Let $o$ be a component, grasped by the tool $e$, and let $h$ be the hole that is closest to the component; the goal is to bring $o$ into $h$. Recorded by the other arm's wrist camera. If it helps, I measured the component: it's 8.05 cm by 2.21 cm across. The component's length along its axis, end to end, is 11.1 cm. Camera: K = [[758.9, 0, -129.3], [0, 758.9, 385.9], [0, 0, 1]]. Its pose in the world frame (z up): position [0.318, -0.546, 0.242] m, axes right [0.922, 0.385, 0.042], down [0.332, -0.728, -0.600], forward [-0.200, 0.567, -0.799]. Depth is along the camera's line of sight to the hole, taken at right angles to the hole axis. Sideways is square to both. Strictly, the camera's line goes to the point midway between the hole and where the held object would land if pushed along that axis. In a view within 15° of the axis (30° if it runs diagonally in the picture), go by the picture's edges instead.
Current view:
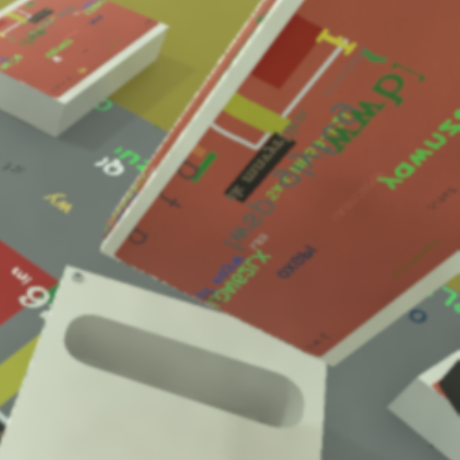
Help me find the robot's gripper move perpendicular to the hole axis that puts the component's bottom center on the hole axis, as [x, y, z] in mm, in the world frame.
[2.4, -2.7, 0.0]
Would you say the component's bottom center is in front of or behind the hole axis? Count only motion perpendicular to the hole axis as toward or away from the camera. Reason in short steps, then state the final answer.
Bottom at (218, 287), hole at (181, 368)
Gap along the axis ≈ 37.3 mm
Pushed straight in, it lands at (175, 360)
Its miss has a component of 4.3 px away from the viewer
Scale that way ≈ 2.05 px/mm
Offset = 4.3 / 2.05 = 2.1 mm
Answer: Behind
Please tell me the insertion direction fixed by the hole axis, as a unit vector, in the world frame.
[0.00, 0.00, -1.00]
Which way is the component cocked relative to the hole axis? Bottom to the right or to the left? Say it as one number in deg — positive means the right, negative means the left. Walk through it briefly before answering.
Bottom at (218, 287)
50 mm back along its center line: (334, 166)
If it were straight, that would be at (295, 153)
The difference has a component of 41.1 px to the right
At about 4.08 px/mm, that's 41.1 / 4.08 = 10.1 mm
Its back end leans asin(10.1 / 50) = 12° that way, so its bottom points to the left
Answer: -12
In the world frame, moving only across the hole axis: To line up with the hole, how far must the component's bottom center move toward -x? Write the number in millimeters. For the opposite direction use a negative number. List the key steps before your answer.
Move to the right ≈ 2.9 mm, along [0.98, -0.21, 0.00]
Move away from the viewer ≈ -2.1 mm, along [0.21, 0.98, 0.00]
x: 2.9 × 0.98 + -2.1 × 0.21 = 2.4 mm
Answer: -2.4
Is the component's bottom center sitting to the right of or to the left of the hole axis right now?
Left
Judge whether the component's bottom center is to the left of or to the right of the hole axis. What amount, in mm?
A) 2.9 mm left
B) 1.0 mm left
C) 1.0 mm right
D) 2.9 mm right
A
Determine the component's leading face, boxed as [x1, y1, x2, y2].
[104, 220, 332, 356]
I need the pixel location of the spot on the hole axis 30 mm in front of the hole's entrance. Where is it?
(215, 310)
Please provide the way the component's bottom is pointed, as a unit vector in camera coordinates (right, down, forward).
[-0.24, 0.53, 0.81]
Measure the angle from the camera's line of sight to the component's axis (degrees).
55°
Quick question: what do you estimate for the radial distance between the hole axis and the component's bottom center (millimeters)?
3.6 mm
